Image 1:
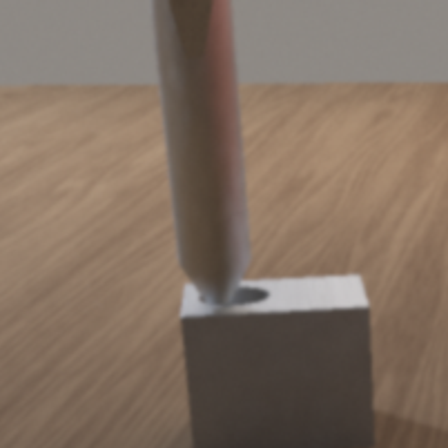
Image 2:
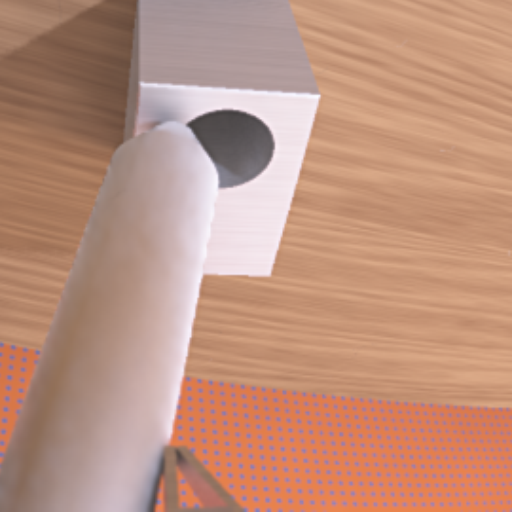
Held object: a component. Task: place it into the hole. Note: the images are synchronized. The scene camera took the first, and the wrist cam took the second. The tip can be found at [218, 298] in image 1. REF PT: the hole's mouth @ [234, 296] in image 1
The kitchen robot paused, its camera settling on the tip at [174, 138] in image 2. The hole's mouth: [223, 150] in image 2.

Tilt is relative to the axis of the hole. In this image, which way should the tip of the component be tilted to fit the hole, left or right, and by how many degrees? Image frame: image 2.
Left, 11.4 degrees

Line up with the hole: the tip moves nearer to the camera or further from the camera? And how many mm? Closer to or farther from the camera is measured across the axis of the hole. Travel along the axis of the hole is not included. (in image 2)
Further, 7.4 mm

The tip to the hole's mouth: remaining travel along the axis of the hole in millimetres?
2.8 mm

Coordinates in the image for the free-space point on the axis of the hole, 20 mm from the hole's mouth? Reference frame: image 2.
[232, 210]

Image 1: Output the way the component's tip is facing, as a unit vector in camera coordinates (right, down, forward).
[0.00, 0.80, 0.59]

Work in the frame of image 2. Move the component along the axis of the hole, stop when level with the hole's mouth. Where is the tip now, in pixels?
[173, 130]

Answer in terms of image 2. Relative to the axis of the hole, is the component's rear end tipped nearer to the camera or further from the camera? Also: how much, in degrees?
Nearer, 2.5°

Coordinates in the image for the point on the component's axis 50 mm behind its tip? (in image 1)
[204, 150]

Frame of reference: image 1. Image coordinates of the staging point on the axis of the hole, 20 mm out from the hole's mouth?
[229, 236]

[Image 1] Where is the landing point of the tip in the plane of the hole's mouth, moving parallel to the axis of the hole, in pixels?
[219, 306]

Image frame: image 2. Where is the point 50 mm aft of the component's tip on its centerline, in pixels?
[127, 308]
